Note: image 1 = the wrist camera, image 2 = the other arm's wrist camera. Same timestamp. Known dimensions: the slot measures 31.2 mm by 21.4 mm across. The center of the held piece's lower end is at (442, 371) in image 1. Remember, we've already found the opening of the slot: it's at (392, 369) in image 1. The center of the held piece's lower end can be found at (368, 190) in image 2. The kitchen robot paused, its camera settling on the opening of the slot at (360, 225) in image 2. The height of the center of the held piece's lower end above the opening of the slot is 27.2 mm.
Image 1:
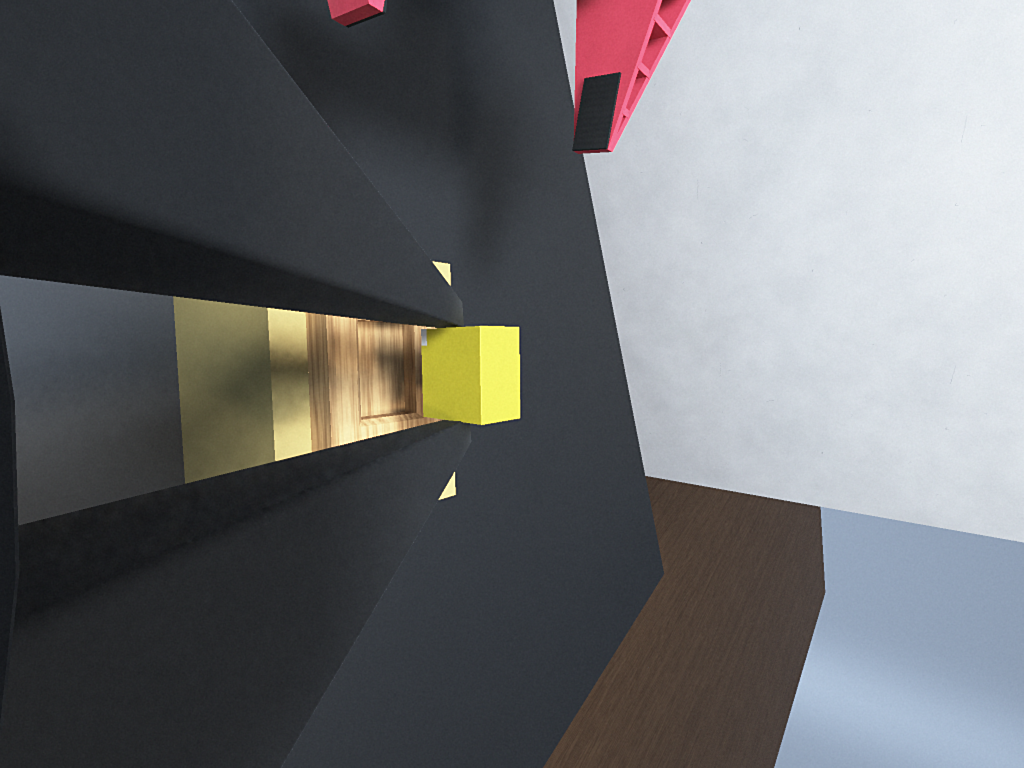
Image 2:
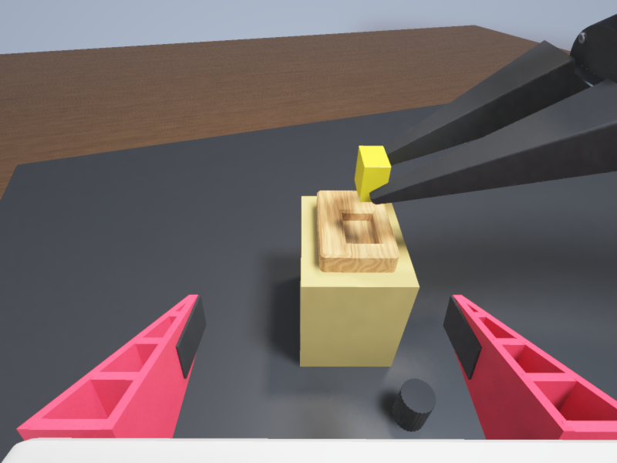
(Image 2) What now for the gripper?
It's lined up and straight, so guide it straight in.
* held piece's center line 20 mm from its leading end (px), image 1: (491, 373)
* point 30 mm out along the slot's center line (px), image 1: (453, 370)
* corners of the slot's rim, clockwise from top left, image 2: (341, 210), (372, 211), (380, 241), (346, 241)
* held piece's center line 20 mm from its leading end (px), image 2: (373, 161)
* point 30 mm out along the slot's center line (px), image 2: (366, 187)
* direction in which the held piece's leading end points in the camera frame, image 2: [-0.03, 0.76, 0.65]
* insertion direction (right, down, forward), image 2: [-0.02, 0.76, 0.65]
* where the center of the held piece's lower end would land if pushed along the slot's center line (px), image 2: (362, 225)
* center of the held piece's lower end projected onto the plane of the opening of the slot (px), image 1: (387, 370)

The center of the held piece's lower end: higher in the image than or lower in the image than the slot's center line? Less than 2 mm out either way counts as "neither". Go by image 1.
neither
